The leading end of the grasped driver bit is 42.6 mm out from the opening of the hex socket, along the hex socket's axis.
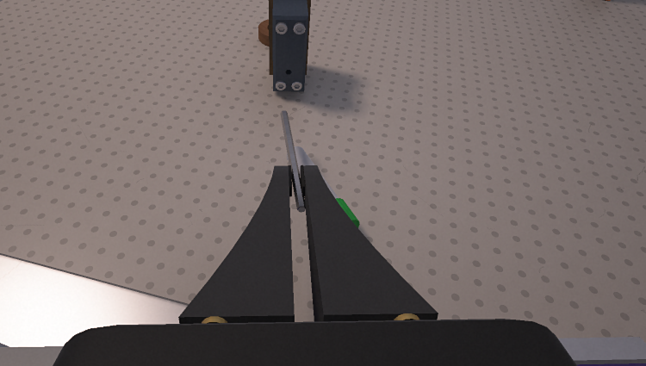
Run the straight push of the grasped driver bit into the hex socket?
Not yet. Swing the grasped driver bit's rear end 5.5° left and 4.8° away from the camera, pivoting on its leading end. Move the grasped driver bit 2.7 mm right and 5.8 mm away from the camera. Then push it straight in.
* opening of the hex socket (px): (288, 72)
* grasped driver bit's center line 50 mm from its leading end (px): (297, 188)
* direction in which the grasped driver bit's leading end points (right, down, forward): [-0.11, -0.62, 0.77]
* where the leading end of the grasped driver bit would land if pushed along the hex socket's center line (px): (283, 62)
